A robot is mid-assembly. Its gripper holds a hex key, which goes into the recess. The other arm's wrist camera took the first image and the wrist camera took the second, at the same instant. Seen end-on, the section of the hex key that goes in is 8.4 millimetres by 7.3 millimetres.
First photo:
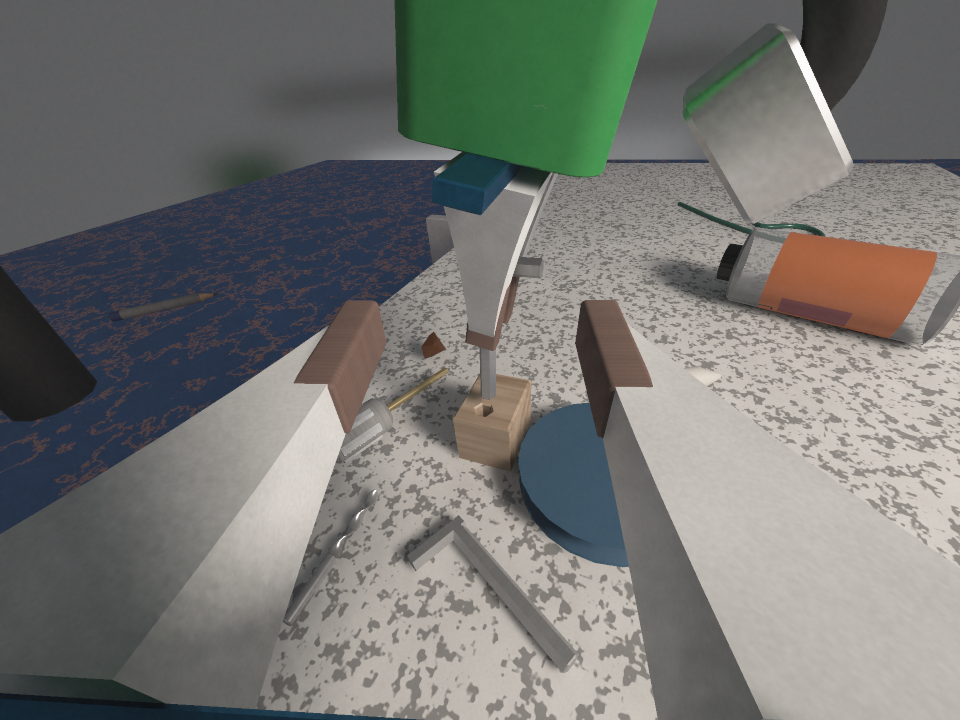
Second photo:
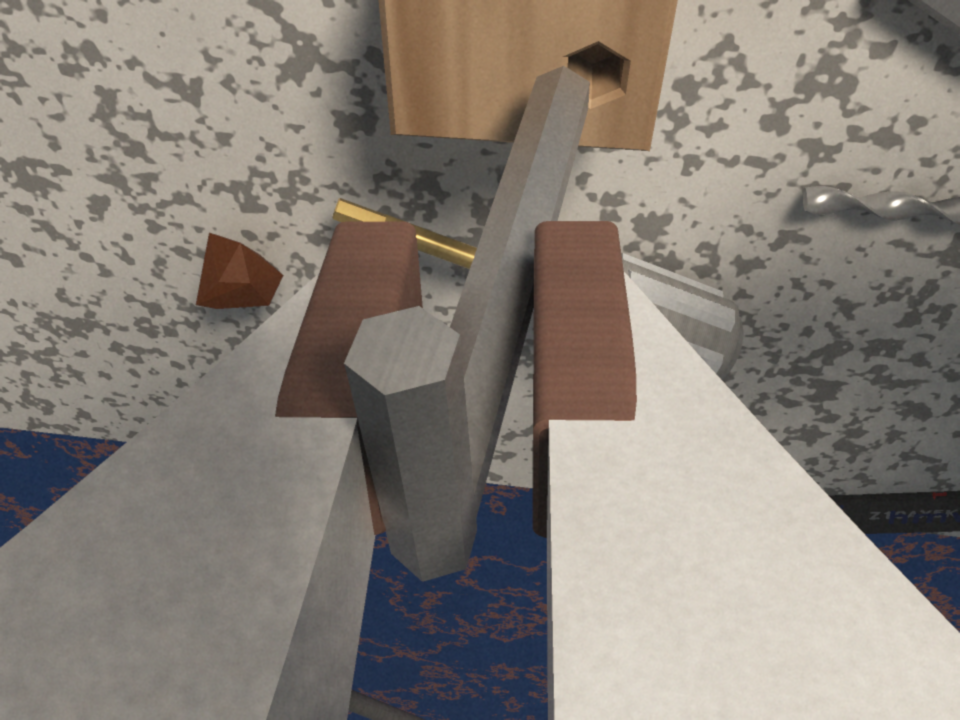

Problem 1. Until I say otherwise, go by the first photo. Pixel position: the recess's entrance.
(483, 409)
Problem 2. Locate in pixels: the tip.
(488, 395)
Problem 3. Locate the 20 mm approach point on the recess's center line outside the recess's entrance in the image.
(480, 379)
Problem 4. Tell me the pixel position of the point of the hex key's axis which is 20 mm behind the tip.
(487, 362)
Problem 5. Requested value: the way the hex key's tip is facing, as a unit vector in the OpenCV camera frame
[0.02, 0.87, 0.49]
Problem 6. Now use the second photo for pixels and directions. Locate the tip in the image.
(563, 90)
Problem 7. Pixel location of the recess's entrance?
(594, 76)
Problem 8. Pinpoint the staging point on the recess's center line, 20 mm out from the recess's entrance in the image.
(591, 166)
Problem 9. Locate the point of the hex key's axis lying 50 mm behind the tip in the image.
(477, 367)
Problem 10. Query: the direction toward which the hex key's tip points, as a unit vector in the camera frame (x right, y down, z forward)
[0.23, -0.75, 0.61]
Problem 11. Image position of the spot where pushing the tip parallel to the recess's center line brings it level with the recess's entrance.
(565, 65)
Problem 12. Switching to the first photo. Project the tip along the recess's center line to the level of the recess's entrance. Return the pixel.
(489, 404)
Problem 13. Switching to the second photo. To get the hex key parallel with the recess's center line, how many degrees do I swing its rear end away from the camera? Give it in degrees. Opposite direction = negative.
1
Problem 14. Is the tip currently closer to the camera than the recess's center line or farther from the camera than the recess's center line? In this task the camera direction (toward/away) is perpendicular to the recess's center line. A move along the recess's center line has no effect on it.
closer
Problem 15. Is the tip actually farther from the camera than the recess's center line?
no
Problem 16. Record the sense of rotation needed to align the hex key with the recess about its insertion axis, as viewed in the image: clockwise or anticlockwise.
clockwise
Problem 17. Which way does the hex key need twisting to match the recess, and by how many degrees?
Clockwise, 3°
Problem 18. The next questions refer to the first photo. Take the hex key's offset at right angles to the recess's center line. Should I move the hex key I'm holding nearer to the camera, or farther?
I should move it nearer.
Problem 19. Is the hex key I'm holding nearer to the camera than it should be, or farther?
It's farther than it should be.
